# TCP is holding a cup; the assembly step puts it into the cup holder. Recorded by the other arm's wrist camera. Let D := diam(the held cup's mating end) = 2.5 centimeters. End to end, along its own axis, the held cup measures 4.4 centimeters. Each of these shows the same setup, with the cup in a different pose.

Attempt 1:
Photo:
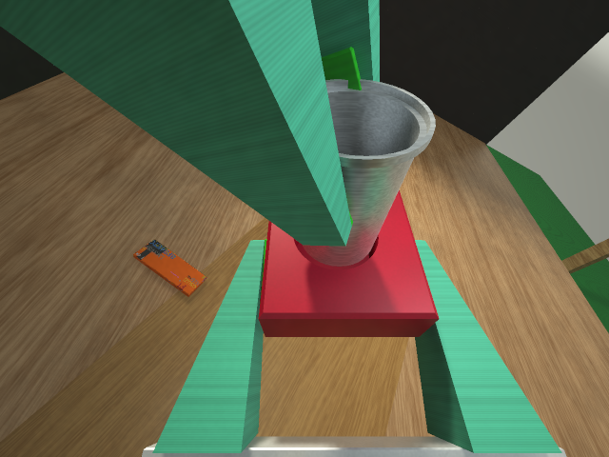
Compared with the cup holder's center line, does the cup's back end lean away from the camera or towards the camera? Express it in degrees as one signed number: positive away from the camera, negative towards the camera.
1
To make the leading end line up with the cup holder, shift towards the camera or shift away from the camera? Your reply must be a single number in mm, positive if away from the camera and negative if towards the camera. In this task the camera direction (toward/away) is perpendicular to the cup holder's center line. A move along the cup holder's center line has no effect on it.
6.4

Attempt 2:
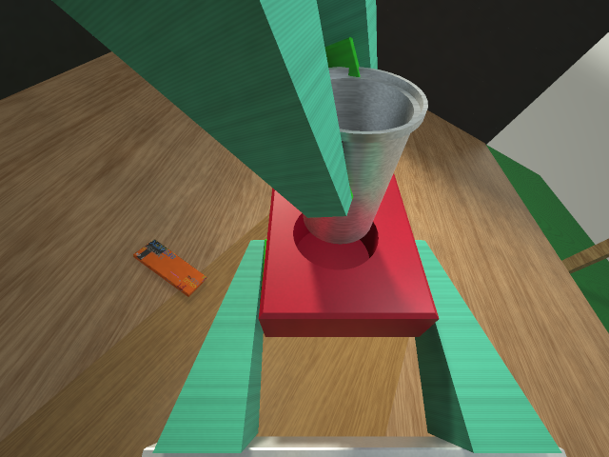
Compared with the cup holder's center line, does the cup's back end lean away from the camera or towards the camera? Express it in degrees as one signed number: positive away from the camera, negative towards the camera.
0
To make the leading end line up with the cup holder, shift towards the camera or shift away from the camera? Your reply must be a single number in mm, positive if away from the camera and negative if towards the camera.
-2.6

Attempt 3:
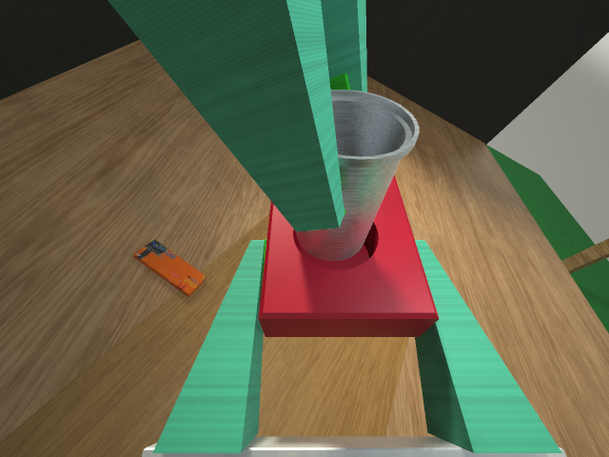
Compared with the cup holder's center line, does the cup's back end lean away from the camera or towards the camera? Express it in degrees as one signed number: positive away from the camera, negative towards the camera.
2
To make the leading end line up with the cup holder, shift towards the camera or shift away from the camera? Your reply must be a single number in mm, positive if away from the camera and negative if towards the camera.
2.0

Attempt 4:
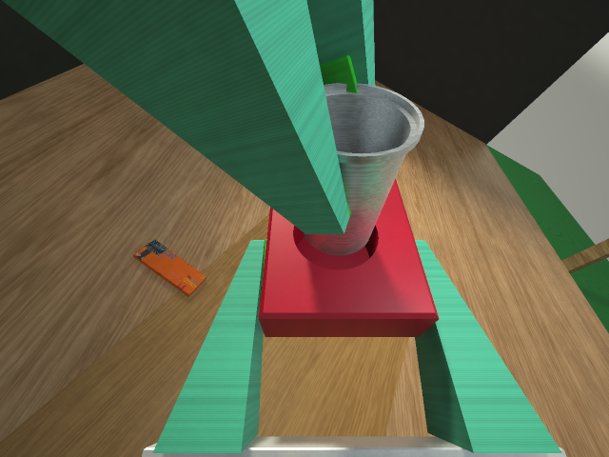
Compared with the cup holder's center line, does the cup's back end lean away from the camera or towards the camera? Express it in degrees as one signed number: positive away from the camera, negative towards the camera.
0
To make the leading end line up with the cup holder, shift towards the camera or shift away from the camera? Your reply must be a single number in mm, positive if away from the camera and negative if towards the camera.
0.0

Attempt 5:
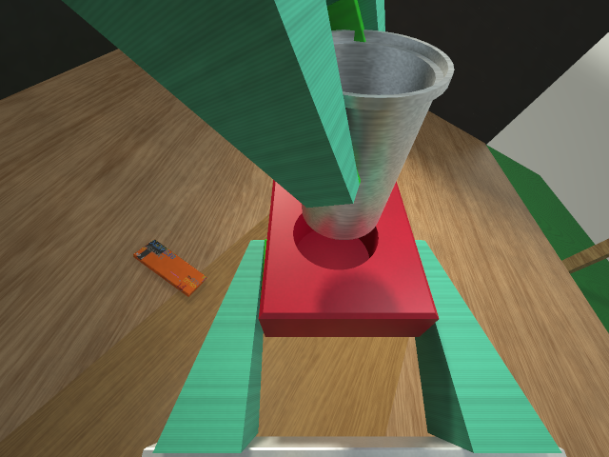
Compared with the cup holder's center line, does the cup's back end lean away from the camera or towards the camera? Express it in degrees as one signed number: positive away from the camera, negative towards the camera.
0
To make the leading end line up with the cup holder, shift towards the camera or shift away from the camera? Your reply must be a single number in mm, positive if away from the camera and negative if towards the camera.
2.8
